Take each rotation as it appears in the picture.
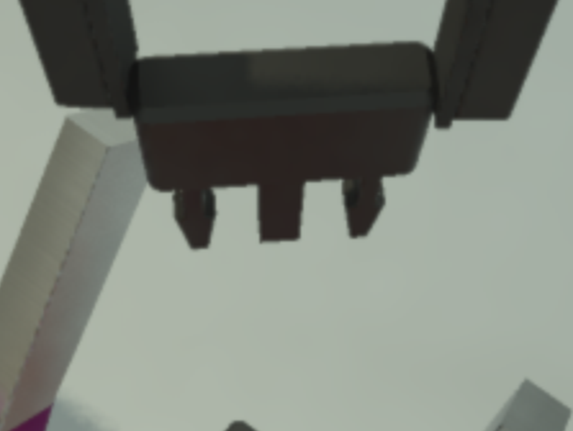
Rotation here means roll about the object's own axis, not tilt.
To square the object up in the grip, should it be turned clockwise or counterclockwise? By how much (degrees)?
Clockwise, 7 degrees
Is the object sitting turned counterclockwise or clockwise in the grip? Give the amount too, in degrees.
Counterclockwise, 7 degrees
